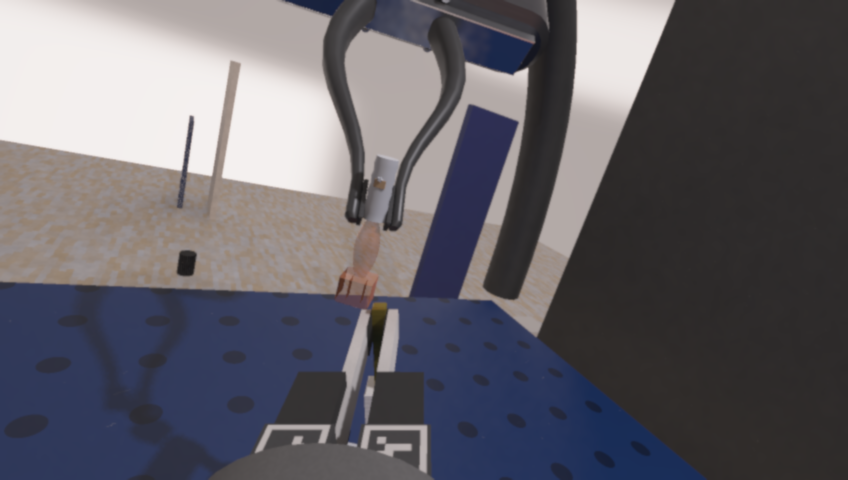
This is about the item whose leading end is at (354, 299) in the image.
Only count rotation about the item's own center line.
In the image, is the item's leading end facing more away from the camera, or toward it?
Away
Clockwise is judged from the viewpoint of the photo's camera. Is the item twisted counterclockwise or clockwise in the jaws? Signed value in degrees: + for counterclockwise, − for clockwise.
-16
